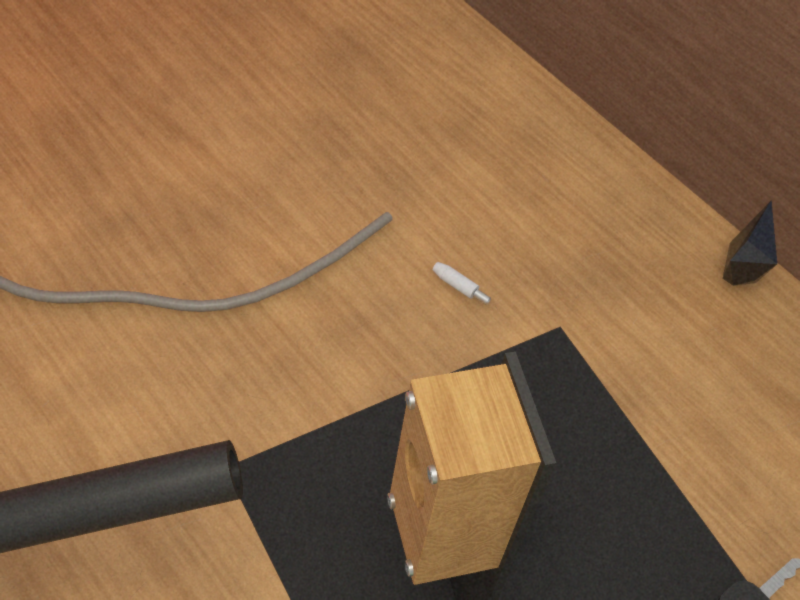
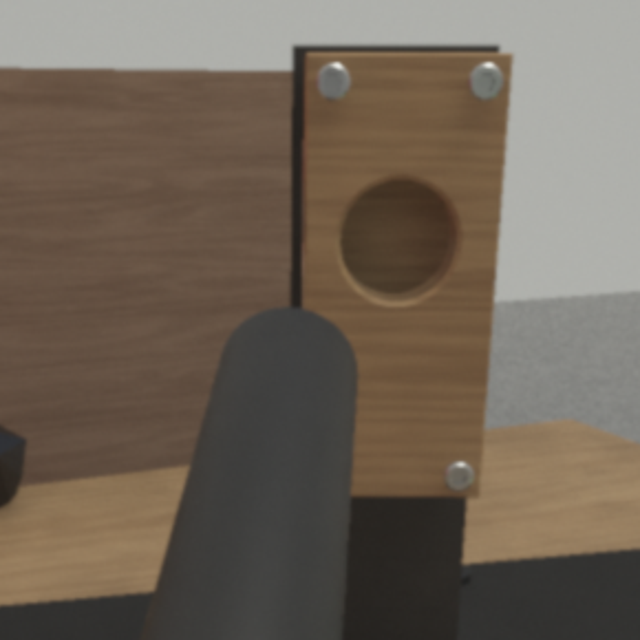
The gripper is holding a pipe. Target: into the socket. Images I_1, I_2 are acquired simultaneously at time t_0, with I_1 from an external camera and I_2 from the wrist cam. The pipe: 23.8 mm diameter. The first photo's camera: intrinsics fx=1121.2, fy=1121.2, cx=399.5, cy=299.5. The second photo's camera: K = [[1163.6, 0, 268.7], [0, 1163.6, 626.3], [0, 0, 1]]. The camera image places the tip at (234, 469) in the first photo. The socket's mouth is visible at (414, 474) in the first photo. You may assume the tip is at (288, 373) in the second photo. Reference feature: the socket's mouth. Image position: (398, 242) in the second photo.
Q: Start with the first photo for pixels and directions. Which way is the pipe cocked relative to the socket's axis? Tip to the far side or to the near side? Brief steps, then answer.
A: If it were straight, the pipe would be seen about 87° from end-on
It's seen about 101° from end-on
Its tail end leans 101 - 87 = 14° to the far side, so its tip points to the near side
So: near side

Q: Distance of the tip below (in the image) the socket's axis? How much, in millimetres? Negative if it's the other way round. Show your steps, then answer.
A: Tip at (234, 469), socket at (414, 474)
Gap along the axis ≈ 66.1 mm
Pushed straight in, it lands at (396, 440)
Its miss has a component of 36.8 px toward the top of the picture
Scale that way ≈ 2.54 px/mm
Offset = 36.8 / 2.54 = 14.5 mm
So: -14.5

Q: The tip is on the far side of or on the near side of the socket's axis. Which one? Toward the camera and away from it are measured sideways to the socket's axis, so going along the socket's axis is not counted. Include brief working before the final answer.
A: Tip at (234, 469), socket at (414, 474)
Gap along the axis ≈ 66.1 mm
Pushed straight in, it lands at (396, 440)
Its miss has a component of 11.8 px to the far side
Scale that way ≈ 0.5 px/mm
Offset = 11.8 / 0.5 = 23.6 mm
So: far side

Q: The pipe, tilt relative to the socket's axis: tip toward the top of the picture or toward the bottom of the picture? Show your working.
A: Tip at (234, 469)
50 mm back along its center line: (112, 497)
If it were straight, that would be at (105, 492)
The difference has a component of 5.4 px toward the bottom of the picture
At about 2.57 px/mm, that's 5.4 / 2.57 = 2.1 mm
Its tail end leans asin(2.1 / 50) = 2° that way, so its tip points toward the top of the picture
So: up
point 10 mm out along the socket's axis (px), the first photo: (389, 479)
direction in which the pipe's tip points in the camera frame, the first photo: [0.97, -0.22, -0.01]
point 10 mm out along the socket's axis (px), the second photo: (402, 247)
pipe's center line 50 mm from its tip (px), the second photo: (261, 533)
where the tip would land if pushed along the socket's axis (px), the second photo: (289, 311)
